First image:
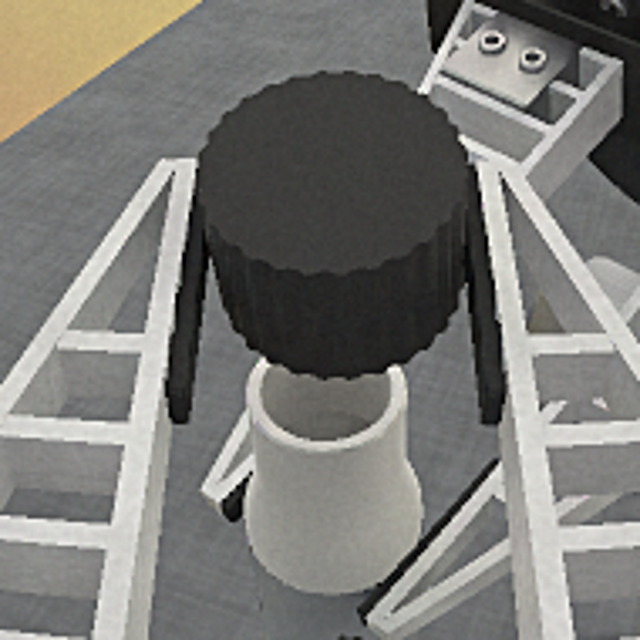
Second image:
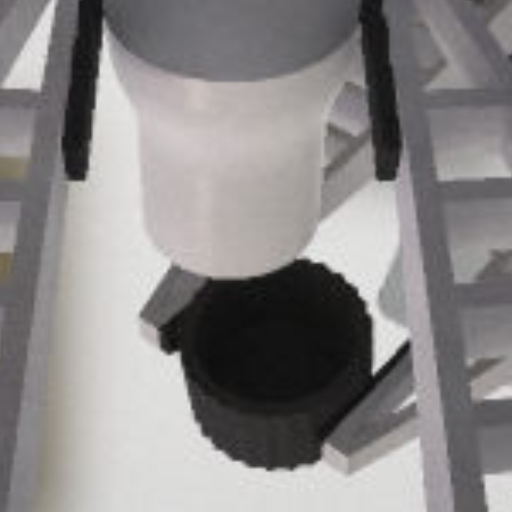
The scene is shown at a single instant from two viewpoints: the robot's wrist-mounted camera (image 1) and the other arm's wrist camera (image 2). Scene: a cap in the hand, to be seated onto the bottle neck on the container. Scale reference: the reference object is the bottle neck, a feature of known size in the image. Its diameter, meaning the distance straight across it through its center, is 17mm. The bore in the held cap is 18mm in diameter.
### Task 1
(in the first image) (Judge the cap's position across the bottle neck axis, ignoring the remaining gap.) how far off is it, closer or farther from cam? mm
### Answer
closer, 4.9 mm

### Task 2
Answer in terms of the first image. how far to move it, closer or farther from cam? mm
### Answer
farther, 4.9 mm

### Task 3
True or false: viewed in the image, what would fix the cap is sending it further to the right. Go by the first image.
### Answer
False

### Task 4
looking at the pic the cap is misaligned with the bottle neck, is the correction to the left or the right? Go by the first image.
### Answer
to the left

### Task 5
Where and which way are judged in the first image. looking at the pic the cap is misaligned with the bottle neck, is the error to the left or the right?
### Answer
to the right

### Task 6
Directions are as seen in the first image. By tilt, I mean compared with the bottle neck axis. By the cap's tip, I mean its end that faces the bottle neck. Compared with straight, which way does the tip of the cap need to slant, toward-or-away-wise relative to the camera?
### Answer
Toward the camera

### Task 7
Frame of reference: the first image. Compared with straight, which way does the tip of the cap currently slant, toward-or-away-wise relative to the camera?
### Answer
Away from the camera
